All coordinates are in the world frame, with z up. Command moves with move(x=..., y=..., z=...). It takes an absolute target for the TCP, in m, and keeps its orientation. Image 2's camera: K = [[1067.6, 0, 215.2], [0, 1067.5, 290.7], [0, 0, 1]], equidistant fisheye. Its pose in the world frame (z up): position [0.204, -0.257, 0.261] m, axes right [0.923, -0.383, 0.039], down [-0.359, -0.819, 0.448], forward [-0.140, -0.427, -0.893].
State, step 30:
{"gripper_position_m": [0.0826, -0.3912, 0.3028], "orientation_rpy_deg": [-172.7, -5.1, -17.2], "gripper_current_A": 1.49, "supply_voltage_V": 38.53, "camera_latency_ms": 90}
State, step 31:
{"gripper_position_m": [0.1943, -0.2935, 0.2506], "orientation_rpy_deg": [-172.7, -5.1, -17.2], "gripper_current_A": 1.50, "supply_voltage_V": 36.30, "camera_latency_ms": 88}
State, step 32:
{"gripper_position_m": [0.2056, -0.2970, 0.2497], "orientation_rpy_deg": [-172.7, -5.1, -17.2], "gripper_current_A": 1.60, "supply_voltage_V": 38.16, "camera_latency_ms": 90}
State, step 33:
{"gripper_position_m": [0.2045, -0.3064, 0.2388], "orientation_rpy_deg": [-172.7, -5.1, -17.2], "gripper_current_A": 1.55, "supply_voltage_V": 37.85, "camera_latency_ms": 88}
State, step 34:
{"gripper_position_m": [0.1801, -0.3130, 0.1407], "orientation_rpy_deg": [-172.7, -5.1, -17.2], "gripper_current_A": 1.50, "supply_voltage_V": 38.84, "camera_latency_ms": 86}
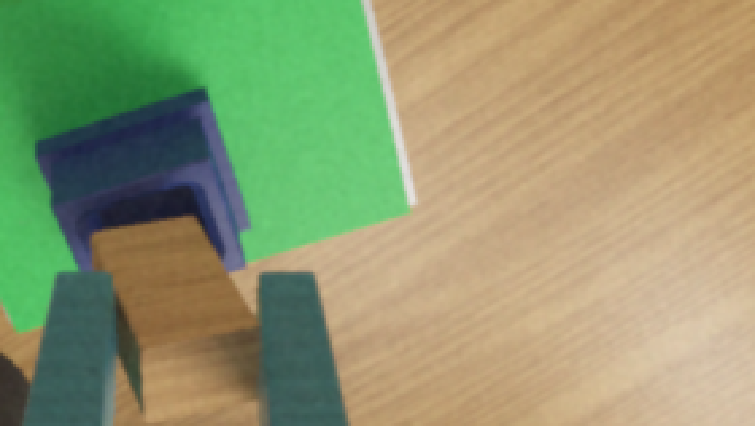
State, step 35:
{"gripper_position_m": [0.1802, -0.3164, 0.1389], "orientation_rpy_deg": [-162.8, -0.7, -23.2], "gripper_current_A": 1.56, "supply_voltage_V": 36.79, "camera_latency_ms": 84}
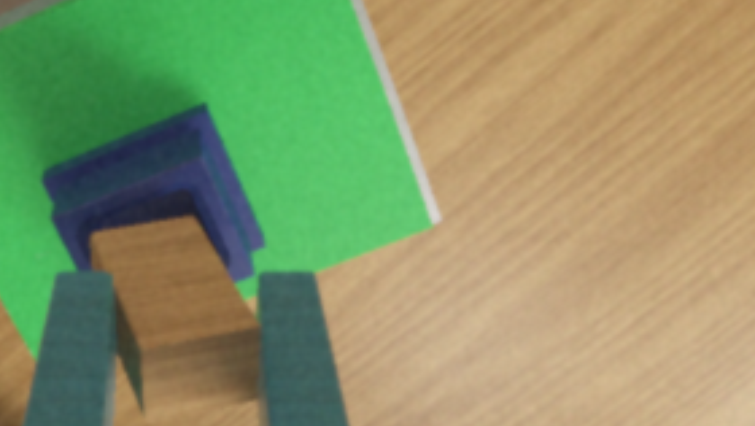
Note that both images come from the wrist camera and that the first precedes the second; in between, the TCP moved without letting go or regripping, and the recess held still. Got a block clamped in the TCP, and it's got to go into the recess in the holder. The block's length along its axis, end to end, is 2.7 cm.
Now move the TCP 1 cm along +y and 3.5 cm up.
move(x=0.1802, y=-0.3064, z=0.1739)
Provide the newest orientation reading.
[-162.8, -0.7, -23.2]
